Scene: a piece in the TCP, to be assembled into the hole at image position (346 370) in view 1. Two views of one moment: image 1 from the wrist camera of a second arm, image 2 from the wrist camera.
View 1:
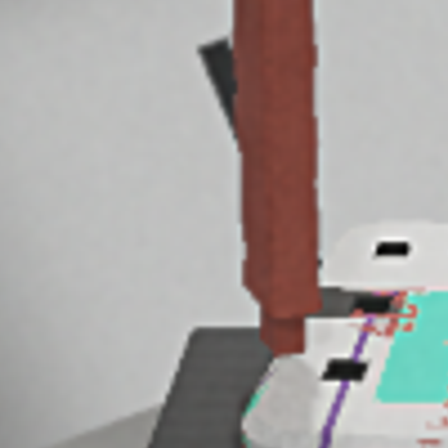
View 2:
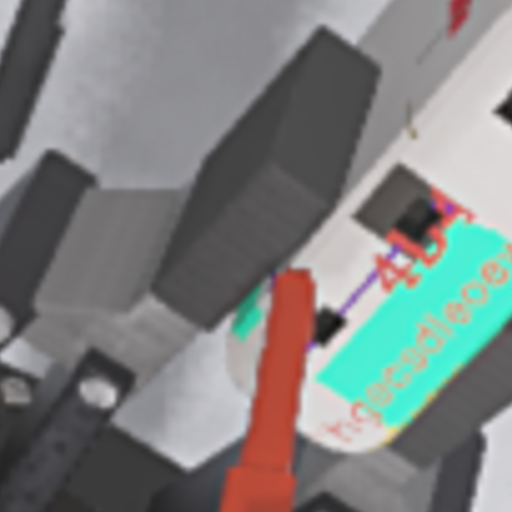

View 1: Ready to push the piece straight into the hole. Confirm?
No. Swing the piece's tail end 4° farther from the camera, pivoting on its tip. Twist it 30° clockwise, as seen from its tail end. Move the piece 5.2 mm right and 4.1 mm closer to the camera. Then slide it straight in.
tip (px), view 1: (283, 346)
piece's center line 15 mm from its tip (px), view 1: (278, 179)
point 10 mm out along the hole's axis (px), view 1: (342, 256)
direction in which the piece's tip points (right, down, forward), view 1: [-0.04, 0.90, 0.43]
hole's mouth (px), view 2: (324, 326)
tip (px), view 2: (297, 282)
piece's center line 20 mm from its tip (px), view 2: (277, 397)
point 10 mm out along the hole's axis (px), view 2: (317, 376)
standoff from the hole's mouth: 0.8 mm
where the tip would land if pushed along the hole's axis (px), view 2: (298, 278)
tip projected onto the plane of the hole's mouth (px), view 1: (283, 355)

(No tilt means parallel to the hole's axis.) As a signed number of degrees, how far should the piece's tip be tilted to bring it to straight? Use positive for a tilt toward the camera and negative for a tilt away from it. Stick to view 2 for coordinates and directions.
-5°

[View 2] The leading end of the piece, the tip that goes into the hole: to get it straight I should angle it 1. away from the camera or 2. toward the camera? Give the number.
1
